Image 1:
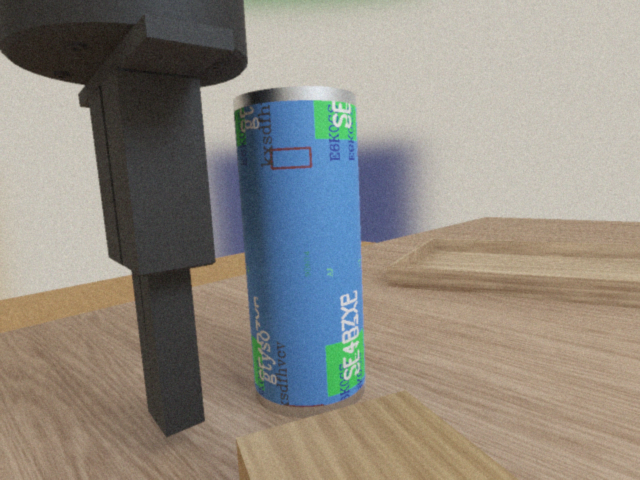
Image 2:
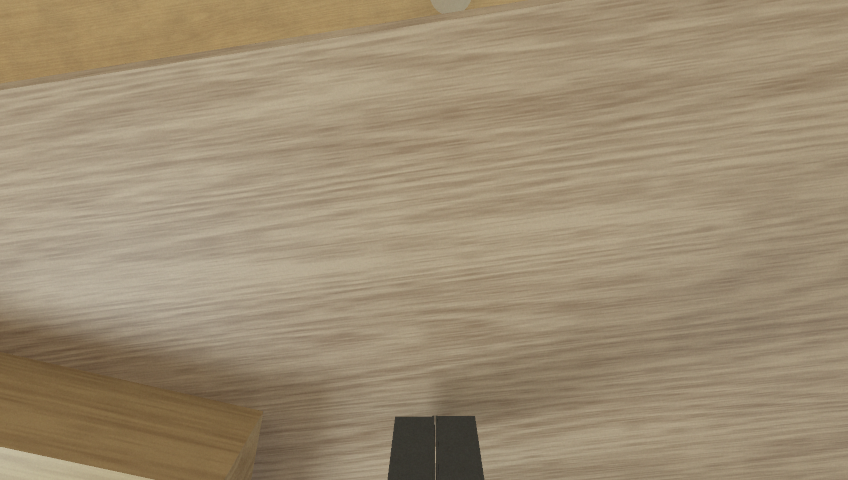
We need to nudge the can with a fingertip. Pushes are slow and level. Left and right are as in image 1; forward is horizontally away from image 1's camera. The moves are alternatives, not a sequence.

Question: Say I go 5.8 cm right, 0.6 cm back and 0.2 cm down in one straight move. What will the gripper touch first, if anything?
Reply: The can

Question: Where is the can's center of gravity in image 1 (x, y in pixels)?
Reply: (303, 250)

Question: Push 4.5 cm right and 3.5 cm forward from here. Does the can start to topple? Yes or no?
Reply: No
